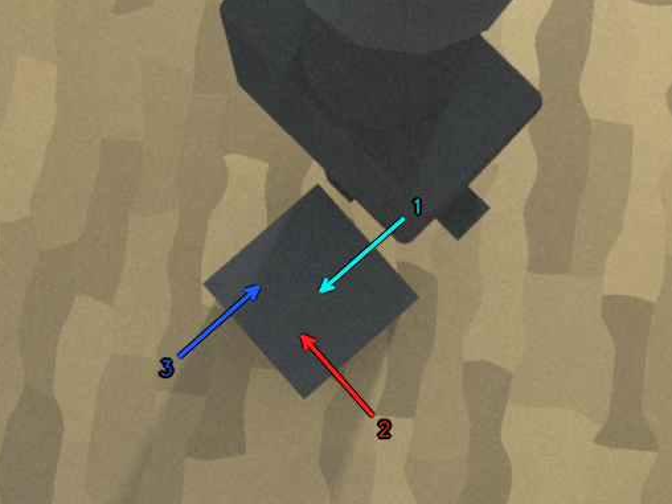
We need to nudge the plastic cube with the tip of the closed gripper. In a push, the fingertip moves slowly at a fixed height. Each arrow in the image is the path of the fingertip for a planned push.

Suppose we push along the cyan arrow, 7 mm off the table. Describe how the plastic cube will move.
It slides along with almost no turn.
